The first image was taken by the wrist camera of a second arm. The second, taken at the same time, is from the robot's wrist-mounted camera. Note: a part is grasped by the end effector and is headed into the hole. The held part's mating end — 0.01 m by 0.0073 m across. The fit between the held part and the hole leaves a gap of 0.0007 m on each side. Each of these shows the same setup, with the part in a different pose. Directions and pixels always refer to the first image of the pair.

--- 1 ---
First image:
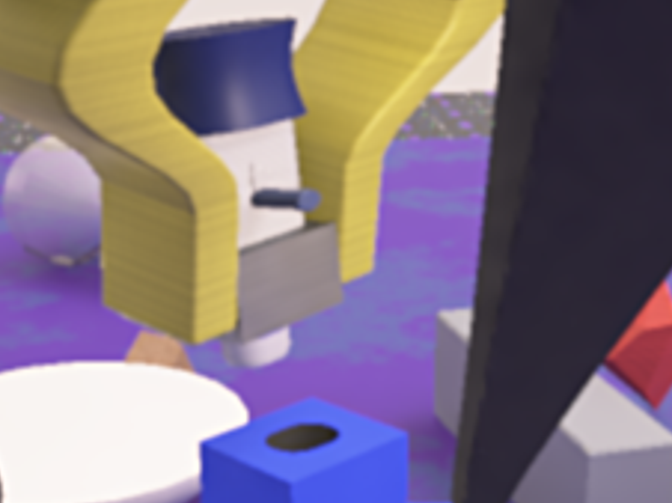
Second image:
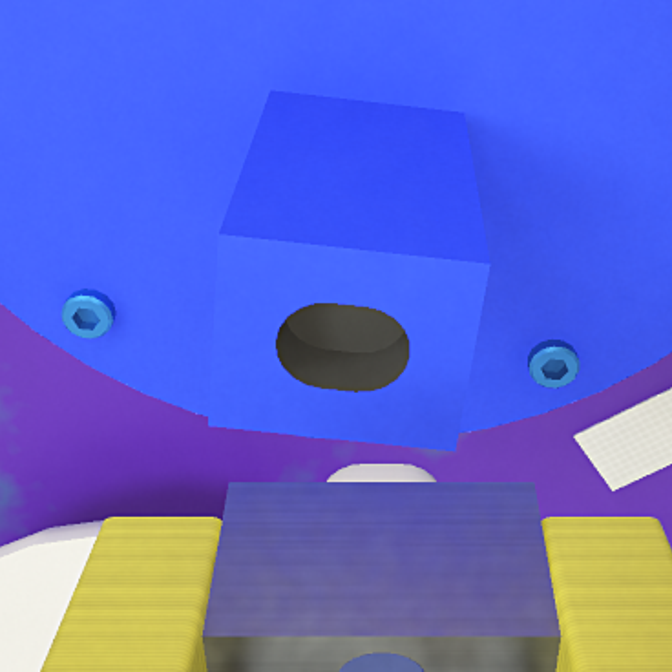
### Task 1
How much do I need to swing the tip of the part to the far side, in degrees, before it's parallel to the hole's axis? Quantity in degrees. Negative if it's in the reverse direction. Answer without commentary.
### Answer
3

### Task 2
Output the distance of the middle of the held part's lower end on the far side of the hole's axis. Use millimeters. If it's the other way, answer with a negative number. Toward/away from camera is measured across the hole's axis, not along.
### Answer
0.6

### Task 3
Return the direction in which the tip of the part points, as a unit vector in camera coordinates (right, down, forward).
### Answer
[0.11, 0.91, 0.40]

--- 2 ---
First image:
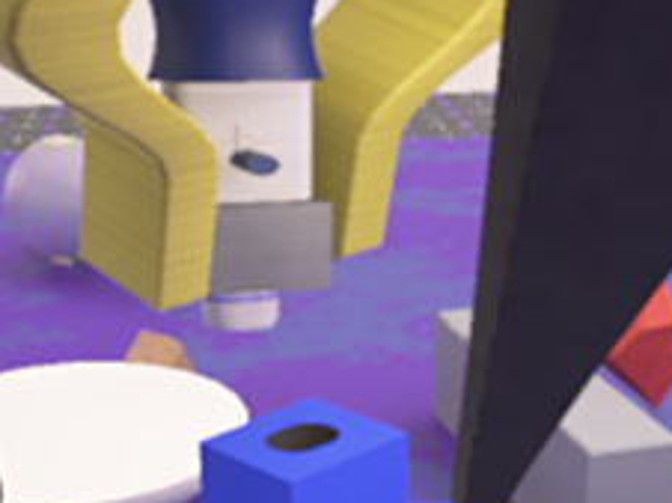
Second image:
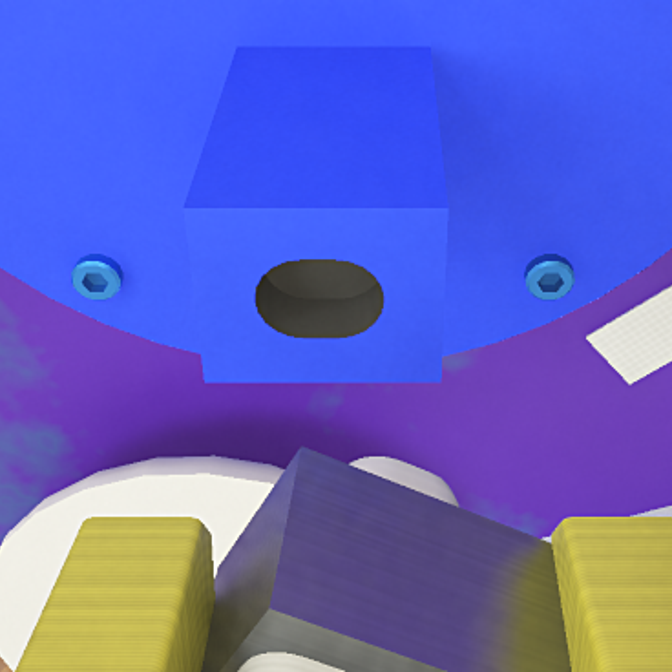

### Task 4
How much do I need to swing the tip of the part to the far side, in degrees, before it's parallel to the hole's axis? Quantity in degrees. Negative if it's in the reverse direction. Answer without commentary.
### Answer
7

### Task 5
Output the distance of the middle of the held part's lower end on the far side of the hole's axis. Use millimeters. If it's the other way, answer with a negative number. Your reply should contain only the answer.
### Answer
-1.0

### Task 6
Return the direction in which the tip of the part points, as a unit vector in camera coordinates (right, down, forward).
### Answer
[0.00, 0.94, 0.34]
